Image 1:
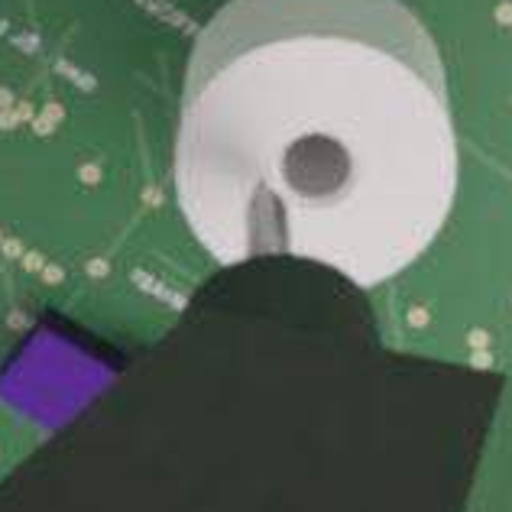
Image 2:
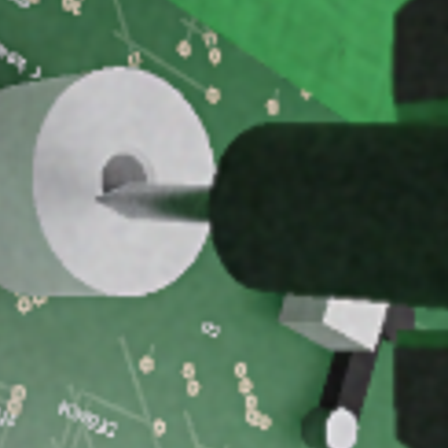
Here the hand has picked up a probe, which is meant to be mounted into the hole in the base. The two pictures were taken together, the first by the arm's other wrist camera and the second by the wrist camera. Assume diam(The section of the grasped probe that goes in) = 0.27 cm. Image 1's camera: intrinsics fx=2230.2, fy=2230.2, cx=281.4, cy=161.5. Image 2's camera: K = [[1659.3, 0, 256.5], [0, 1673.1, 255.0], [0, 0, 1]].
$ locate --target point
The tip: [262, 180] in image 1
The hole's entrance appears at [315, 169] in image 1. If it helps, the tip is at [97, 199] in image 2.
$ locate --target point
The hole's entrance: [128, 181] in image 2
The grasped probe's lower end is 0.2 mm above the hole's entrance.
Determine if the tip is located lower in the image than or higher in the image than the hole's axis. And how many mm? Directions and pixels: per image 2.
1 mm lower
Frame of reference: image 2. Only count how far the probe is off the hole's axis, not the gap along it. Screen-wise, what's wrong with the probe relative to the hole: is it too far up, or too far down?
It's too far down on the screen.
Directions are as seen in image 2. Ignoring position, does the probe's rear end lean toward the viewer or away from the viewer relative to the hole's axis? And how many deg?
4° away
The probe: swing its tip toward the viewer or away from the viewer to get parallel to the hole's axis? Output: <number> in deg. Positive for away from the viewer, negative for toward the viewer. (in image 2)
4
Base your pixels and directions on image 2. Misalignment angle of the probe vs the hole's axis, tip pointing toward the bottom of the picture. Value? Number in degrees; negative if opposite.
-5
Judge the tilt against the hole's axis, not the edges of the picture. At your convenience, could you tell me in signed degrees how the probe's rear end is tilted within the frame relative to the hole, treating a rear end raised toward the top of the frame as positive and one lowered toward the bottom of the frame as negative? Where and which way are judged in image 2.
-5°
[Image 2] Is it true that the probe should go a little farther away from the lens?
Yes
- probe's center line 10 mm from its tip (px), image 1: [270, 265]
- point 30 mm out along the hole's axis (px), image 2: [415, 155]
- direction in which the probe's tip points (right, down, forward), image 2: [-0.71, -0.05, 0.70]
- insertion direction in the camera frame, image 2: [-0.66, 0.02, 0.76]
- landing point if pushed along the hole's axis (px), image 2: [95, 199]
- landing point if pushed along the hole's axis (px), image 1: [262, 179]
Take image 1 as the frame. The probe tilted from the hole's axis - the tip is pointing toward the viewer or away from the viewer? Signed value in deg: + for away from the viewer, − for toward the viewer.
-5
